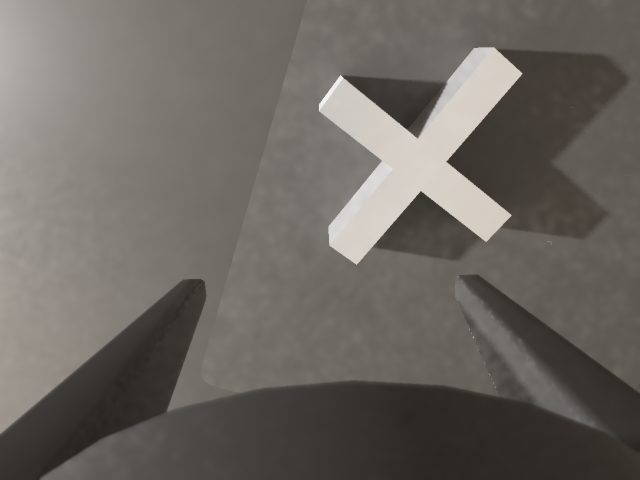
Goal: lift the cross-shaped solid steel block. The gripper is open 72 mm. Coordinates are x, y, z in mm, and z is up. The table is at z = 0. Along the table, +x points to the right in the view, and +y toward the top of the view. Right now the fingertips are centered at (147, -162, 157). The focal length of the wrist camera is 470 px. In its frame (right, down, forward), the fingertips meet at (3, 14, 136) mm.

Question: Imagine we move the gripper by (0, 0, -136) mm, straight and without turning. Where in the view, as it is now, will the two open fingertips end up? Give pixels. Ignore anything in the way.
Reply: (260, 174) and (389, 172)

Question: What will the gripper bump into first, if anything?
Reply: The cross-shaped solid steel block

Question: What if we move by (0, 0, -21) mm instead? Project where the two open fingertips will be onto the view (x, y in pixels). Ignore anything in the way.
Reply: (219, 260) and (438, 256)

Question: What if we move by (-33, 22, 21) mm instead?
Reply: (32, 246) and (345, 240)
